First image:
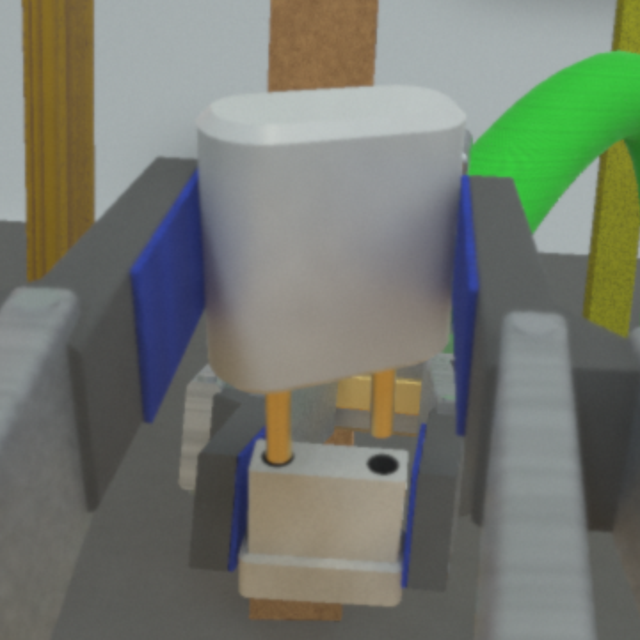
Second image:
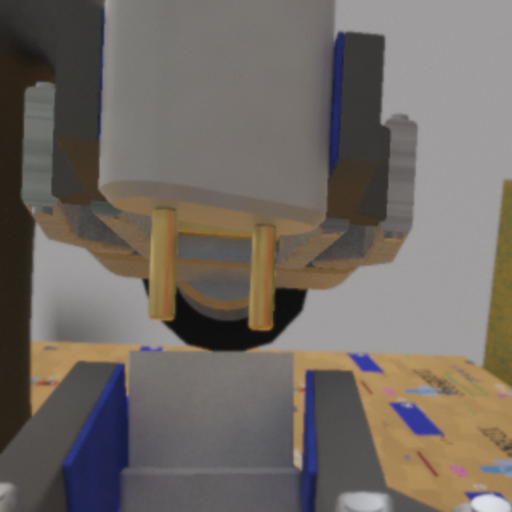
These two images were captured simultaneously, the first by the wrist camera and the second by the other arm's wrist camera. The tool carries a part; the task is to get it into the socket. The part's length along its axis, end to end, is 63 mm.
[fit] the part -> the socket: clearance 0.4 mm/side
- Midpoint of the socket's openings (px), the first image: (330, 460)
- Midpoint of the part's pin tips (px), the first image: (331, 444)
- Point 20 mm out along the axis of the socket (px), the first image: (336, 369)
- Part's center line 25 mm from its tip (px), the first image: (333, 322)
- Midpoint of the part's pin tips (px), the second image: (212, 324)
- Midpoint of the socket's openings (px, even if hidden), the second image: (212, 353)
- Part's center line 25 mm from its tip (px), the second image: (218, 180)
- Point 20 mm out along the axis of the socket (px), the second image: (212, 237)
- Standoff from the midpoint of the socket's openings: 5.2 mm
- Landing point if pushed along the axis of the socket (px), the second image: (212, 353)
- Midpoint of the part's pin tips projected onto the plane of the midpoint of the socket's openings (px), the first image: (330, 467)
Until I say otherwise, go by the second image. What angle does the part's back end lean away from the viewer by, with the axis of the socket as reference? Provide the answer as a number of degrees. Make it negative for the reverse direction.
-1.5
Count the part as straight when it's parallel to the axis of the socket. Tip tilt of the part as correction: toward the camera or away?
As correction, the tip should be tilted 1.5° toward the camera.
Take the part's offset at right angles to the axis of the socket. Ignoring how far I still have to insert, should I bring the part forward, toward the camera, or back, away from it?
I should bring it forward.
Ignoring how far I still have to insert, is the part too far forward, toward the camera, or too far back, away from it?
It's too far back.
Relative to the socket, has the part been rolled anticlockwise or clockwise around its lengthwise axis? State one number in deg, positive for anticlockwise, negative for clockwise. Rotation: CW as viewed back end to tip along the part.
25.4
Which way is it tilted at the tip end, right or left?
left
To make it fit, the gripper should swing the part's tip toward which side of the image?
Right
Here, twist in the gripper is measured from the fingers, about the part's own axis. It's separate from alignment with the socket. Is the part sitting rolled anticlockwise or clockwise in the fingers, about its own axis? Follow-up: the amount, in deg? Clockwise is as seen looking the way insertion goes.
25.4 degrees anticlockwise
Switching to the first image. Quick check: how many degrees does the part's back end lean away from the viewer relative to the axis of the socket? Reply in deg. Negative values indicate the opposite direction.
1.6
